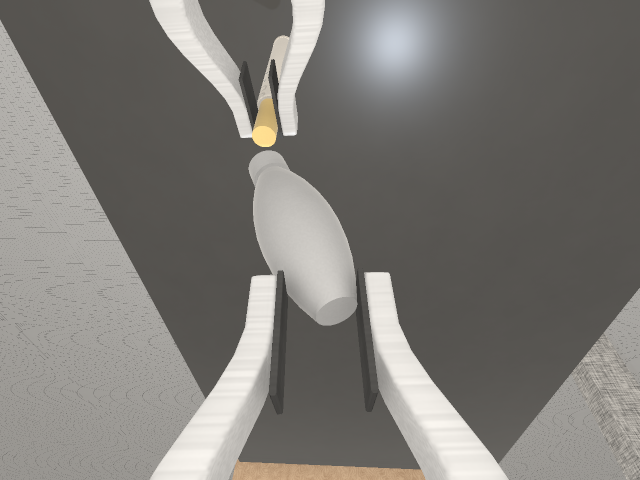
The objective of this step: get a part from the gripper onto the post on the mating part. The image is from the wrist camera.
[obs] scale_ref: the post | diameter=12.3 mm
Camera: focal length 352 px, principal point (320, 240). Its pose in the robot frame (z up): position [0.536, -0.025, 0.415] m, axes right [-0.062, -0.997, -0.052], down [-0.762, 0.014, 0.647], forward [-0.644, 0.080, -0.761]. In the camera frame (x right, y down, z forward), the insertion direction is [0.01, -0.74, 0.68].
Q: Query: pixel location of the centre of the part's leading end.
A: (267, 167)
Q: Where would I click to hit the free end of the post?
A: (264, 136)
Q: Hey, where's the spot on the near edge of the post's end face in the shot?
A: (266, 126)
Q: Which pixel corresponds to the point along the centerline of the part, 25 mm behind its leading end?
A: (282, 198)
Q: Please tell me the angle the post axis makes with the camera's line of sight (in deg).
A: 32.5°
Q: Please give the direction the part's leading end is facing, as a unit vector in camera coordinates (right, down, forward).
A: [-0.35, -0.65, 0.67]
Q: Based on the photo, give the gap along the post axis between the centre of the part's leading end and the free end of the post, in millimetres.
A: 27.6 mm
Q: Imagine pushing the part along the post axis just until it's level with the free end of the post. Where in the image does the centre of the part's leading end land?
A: (273, 134)
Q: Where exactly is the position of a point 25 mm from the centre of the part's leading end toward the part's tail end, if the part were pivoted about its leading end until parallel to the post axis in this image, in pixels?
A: (259, 203)
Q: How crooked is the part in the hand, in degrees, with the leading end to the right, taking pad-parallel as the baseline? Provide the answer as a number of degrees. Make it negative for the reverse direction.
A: -19.3
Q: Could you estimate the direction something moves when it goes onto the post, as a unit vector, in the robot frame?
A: [0.13, 0.03, -0.99]
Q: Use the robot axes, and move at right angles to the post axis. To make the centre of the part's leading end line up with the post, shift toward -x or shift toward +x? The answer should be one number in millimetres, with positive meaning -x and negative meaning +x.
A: 0.9
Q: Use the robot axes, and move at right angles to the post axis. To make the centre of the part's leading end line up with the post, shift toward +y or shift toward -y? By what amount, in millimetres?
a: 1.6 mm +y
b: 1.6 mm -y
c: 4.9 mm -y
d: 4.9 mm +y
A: d
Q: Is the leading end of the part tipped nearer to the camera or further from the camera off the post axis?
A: Further
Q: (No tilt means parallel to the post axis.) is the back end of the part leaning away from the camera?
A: no
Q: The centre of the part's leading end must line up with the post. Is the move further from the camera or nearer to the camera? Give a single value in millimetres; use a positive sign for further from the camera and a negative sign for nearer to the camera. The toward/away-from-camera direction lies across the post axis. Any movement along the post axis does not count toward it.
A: 2.5
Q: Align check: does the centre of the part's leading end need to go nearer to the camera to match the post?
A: No
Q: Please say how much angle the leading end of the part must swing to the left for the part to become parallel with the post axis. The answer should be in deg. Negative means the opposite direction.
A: -19.4
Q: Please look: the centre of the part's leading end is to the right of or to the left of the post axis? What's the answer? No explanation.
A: Right
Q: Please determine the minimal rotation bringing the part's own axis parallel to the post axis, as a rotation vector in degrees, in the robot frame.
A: [-21, -2, -3]
